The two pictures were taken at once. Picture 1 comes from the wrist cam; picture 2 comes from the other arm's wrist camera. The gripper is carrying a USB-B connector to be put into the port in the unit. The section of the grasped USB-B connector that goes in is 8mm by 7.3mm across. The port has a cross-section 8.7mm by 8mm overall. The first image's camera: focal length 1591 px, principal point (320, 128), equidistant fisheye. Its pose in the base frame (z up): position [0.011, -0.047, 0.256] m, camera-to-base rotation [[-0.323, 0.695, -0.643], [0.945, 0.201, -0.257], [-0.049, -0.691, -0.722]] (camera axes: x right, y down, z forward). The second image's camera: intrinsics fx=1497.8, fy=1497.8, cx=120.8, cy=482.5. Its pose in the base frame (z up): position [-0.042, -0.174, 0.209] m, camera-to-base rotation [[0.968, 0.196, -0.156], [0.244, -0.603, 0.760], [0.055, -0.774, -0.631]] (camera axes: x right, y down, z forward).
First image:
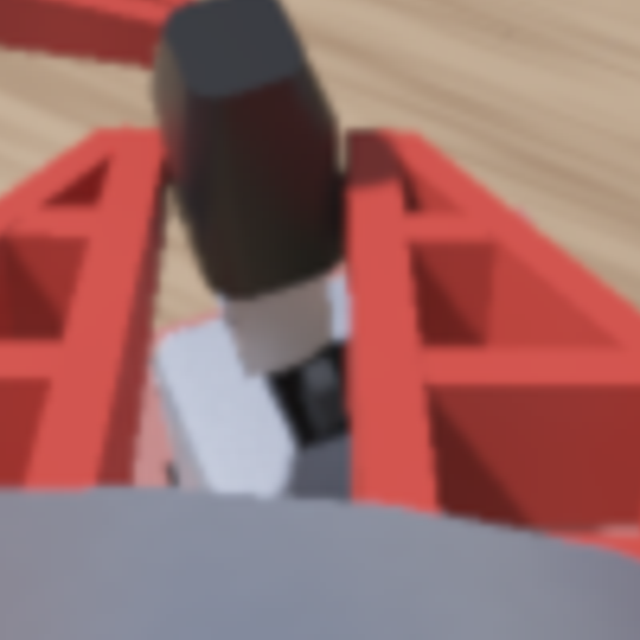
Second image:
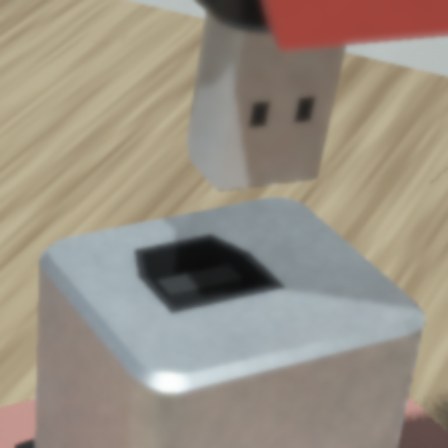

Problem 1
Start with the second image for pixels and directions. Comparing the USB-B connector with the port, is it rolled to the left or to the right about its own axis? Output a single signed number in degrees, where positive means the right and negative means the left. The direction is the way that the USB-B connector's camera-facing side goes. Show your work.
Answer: Across its tip, its midline runs from (193, 168) to (291, 156)
Matched to the port, that would run from (194, 169) to (290, 155)
So it's rolled about 2° to the left
Answer: -2
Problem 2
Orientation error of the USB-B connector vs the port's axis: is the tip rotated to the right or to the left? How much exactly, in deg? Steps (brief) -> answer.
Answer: Tip at (243, 162)
10 mm back along its center line: (267, 28)
If it were straight, that would be at (259, 26)
The difference has a component of 8.3 px to the right
At about 14.94 px/mm, that's 8.3 / 14.94 = 0.6 mm
Its rear end leans asin(0.6 / 10) = 3° that way, so its tip points to the left
Answer: 3° left
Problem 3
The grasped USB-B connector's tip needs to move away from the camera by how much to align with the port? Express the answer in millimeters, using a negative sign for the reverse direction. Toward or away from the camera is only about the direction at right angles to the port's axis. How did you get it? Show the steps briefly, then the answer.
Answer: The second image: tip at (243, 162), port at (200, 270)
The first image: tip at (276, 324), port at (328, 387)
Let g be the gap along the axis, d the offset away from the second image's camera, and s the offset to the right in the second image
s ≈ 2.3 mm
In the second image it looks 7.9 mm out along the axis: 0.86 g + 0.51 d - 0.01 s = 7.9
In the first image it looks -3.5 mm across the axis (right is positive): 0.97 d - 0.25 s = -3.5
Solving: g = 11.0 mm, d = -3.0 mm
Answer: 3.0
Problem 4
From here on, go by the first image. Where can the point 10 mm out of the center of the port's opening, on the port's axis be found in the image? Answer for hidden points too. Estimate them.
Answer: (322, 313)
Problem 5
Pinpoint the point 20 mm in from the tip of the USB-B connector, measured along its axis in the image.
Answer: (250, 155)
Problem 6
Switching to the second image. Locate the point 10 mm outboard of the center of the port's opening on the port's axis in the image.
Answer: (212, 152)
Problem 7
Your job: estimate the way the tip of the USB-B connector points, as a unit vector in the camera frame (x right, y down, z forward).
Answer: [-0.11, 0.76, 0.64]
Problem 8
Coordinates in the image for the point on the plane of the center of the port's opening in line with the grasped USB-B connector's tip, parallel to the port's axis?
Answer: (228, 294)
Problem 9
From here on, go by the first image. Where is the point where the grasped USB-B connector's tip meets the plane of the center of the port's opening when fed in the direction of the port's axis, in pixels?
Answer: (286, 405)
